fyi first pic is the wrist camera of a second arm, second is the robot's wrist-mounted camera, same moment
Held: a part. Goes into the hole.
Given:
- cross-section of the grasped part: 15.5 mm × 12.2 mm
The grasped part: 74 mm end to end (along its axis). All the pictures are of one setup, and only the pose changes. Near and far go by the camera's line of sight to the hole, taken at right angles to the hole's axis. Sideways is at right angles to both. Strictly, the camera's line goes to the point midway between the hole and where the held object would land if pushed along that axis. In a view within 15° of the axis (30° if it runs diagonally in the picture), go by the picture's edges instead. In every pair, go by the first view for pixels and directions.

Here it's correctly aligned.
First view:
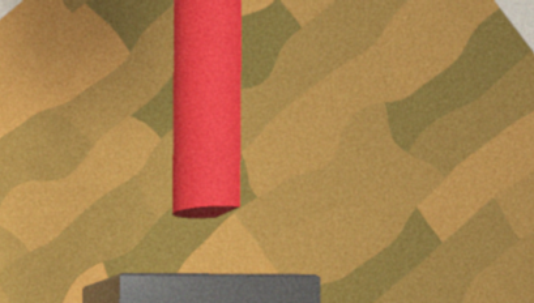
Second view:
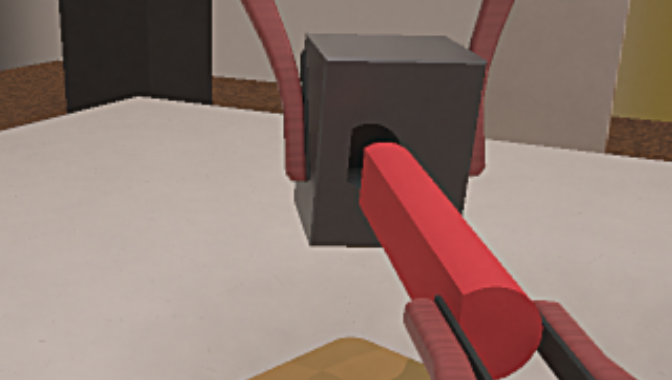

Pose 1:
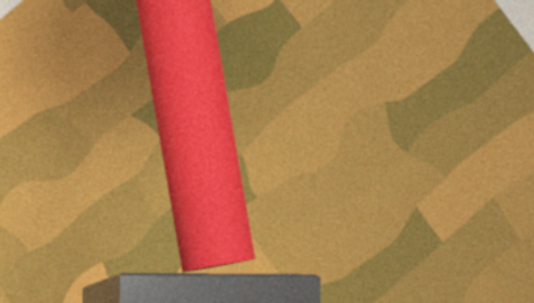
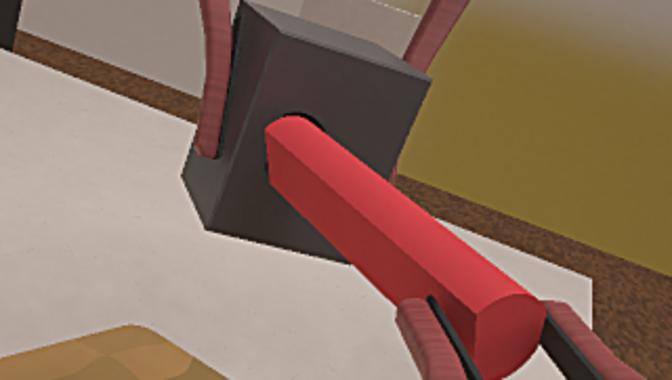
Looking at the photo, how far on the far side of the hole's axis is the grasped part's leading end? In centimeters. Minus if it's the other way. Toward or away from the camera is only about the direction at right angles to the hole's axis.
+0.10
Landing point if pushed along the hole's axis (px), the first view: (217, 281)

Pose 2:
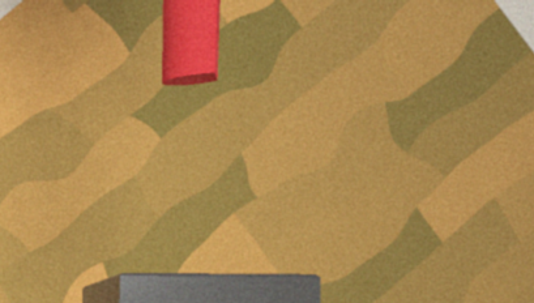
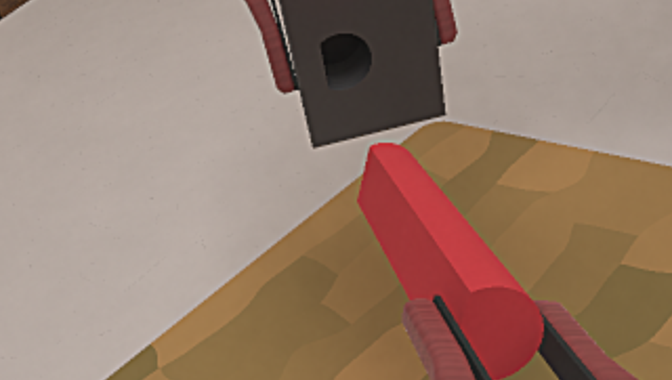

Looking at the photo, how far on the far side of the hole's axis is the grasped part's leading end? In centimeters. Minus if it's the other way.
+0.44
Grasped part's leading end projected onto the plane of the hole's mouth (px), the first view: (194, 282)

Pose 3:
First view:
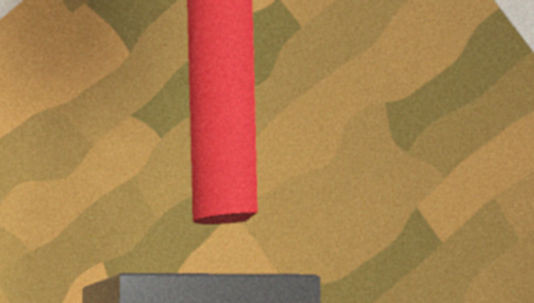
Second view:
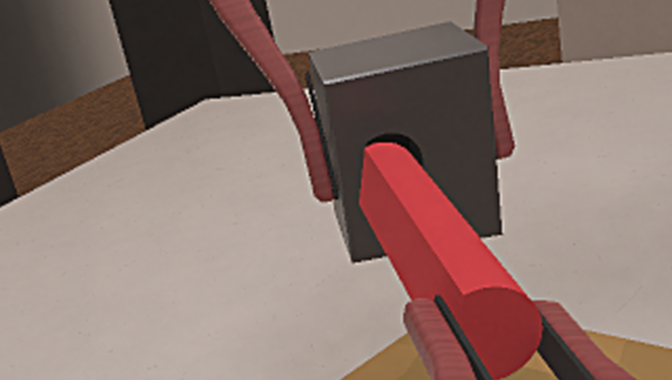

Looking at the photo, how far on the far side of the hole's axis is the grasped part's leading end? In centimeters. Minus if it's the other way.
-0.12
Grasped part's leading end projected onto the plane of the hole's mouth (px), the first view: (229, 280)

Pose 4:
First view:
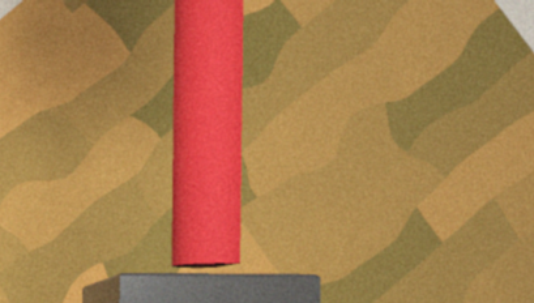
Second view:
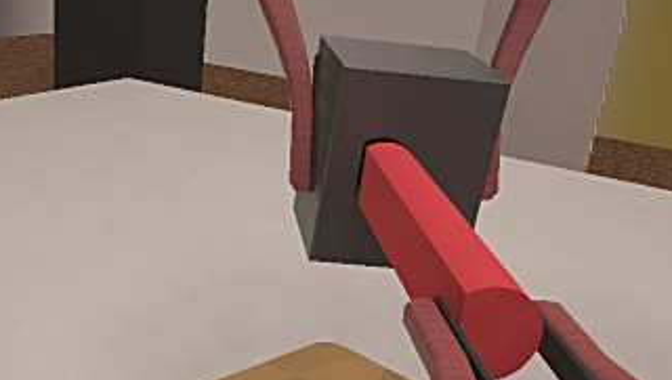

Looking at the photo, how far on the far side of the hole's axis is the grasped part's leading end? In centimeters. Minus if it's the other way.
0.00
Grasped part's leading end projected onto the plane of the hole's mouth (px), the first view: (207, 281)
